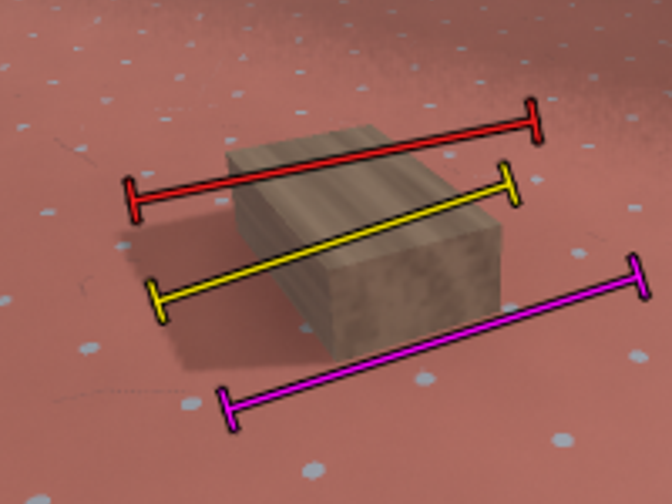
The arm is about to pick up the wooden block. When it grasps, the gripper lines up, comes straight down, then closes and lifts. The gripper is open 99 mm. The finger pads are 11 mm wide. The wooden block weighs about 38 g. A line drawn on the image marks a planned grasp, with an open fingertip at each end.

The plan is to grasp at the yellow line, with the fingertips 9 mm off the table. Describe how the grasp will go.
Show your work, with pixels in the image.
Open fingertips: (156, 301) and (509, 184)
Way in: clear.
The fingers overlap it by 14 mm from their tips.
Width at the pads: 41 mm
Once gripped, the pads press on it about 10° from head-on.
Weight: about 38 g
Center of mass: (356, 228), 1 mm horizontally from the middle of where it's gripped
The pads can hold that.
Answer: It's held firmly, and lifts cleanly.
